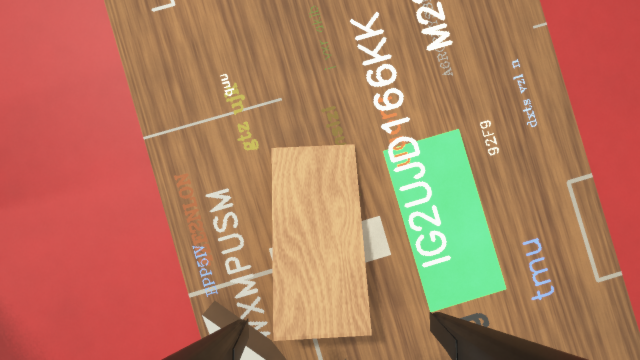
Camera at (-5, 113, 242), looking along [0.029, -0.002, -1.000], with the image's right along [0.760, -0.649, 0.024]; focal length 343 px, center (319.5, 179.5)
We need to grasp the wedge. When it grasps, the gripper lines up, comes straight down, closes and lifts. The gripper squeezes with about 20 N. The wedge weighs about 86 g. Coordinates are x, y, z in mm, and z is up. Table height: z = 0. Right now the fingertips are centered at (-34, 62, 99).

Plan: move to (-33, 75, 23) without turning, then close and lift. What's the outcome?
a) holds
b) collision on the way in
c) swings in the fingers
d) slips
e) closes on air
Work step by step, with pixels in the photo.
Open fingertips: (257, 261) and (375, 257)
Their height above the table: 23 mm
Way in: clear.
The fingers overlap it by 4 mm from their tips.
Width at the pads: 57 mm
Once gripped, the pads press on it head-on.
Weight: about 86 g
Center of mass: (318, 257), 2 mm horizontally from the middle of where it's gripped
The pads can hold that.
Answer: a
